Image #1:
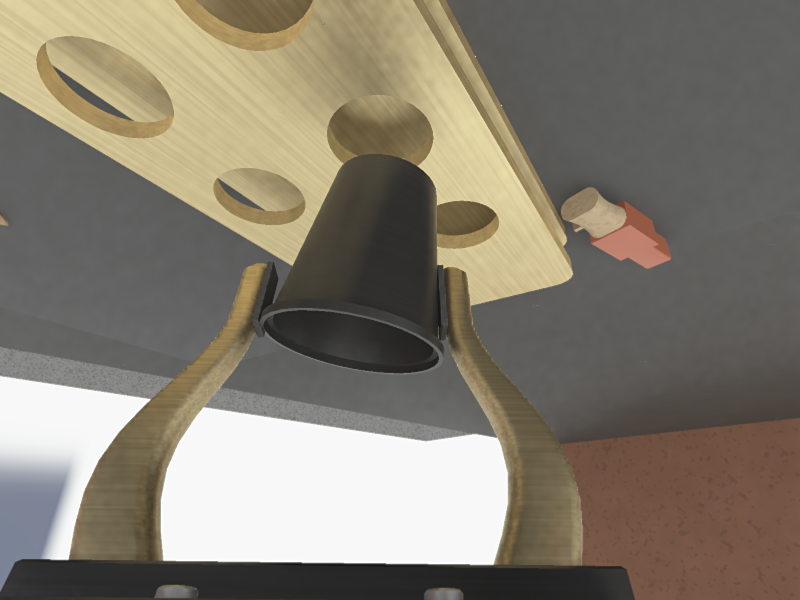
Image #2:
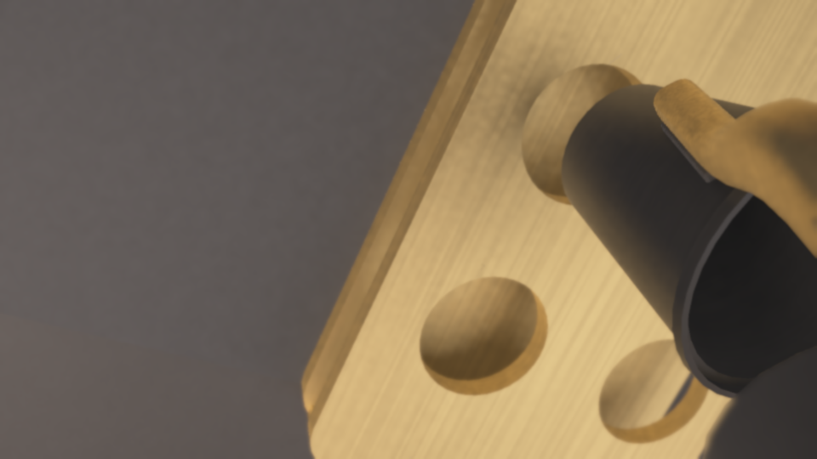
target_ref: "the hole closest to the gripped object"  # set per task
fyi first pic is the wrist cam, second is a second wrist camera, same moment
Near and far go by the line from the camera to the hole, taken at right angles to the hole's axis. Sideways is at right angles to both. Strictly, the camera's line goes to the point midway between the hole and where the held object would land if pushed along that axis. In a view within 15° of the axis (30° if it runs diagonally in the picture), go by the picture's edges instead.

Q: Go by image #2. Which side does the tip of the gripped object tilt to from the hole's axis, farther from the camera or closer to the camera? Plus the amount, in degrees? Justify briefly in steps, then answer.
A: If it were straight, the gripped object would be seen about 33° from end-on
It's seen about 42° from end-on
Its back end leans 42 - 33 = 9° farther from the camera, so its tip points closer to the camera
Answer: 9° closer

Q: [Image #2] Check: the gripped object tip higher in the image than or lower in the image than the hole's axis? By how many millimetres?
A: 0.3 mm higher

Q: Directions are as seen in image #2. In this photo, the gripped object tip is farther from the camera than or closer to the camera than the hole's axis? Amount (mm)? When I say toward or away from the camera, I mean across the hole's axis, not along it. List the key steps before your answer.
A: Image #2: tip at (626, 155), hole at (590, 137)
Image #1: tip at (386, 190), hole at (380, 139)
Let g be the gap along the axis, d the offset away from image #2's camera, and s the offset downward in image #2
s ≈ -0.3 mm
In image #2 it looks 7.6 mm out along the axis: 0.5 g + 0.87 d = 7.6
In image #1 it looks 2.3 mm across the axis (right is positive): -0.83 d - 0.56 s = 2.3
Solving: g = 19.7 mm, d = -2.6 mm
Answer: 2.6 mm closer
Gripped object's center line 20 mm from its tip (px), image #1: (372, 252)
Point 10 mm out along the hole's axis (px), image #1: (379, 165)
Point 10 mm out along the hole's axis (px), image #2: (612, 149)
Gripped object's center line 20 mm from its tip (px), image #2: (694, 198)
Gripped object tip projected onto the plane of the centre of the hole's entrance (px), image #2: (581, 131)
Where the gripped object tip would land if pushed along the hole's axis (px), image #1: (388, 137)
